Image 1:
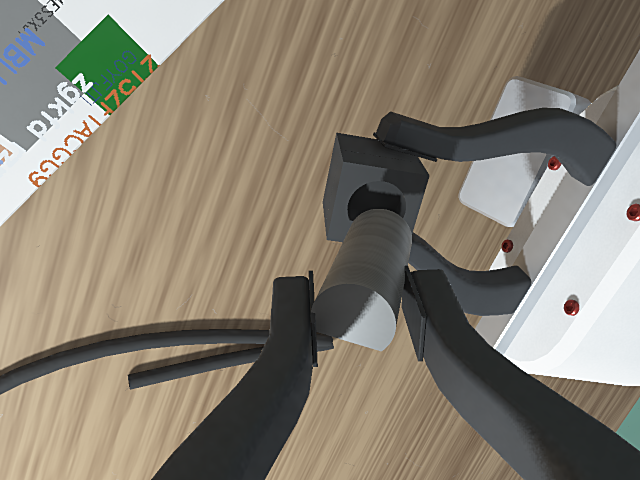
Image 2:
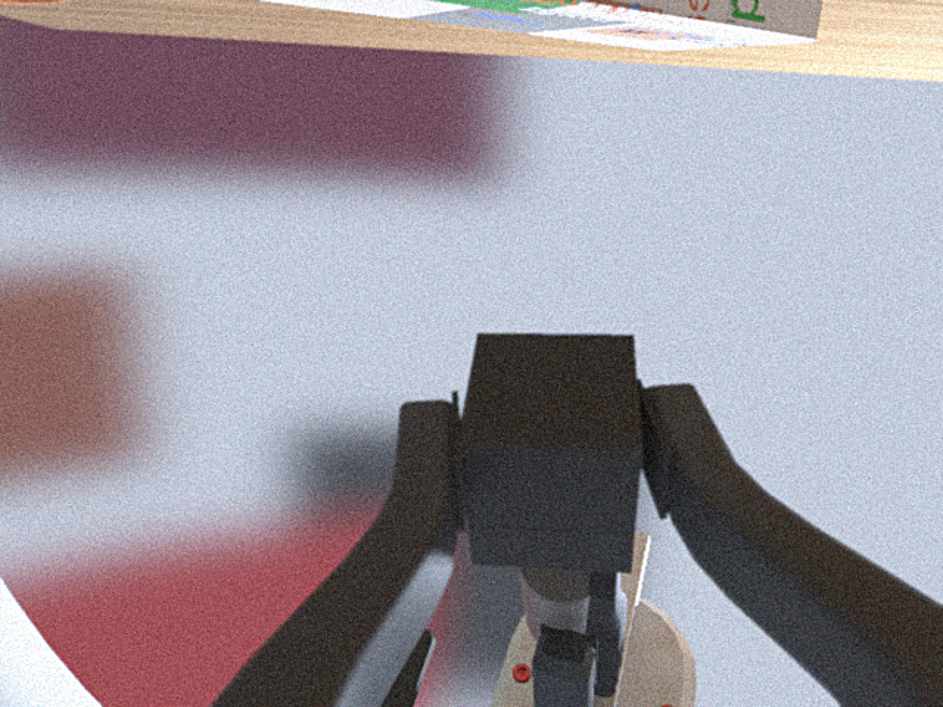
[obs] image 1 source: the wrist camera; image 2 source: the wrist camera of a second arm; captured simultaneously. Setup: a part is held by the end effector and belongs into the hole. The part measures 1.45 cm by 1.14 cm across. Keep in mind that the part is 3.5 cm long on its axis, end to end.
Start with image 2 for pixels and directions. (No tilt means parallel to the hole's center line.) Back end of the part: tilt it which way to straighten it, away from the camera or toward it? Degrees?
Toward the camera, 17°

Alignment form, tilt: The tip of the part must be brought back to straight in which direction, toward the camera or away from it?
The tip must be brought back 17° away from the camera.

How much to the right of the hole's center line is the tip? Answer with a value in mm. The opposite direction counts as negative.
1.4

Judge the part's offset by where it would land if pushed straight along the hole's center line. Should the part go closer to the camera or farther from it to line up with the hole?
Closer

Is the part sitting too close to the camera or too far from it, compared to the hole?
Too far
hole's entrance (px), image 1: (376, 208)
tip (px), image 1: (379, 238)
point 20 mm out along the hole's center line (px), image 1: (389, 247)
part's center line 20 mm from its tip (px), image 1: (366, 280)
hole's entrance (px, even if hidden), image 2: (553, 506)
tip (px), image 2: (563, 556)
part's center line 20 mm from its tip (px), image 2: (562, 593)
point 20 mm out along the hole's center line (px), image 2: (555, 584)
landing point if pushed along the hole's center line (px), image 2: (563, 502)
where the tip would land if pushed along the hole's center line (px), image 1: (372, 213)

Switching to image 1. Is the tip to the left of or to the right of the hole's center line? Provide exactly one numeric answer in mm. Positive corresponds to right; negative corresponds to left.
-1.4

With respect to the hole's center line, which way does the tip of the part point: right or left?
right

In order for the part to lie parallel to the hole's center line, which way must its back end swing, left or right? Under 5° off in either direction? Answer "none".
right

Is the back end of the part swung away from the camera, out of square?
No

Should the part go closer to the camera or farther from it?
Closer
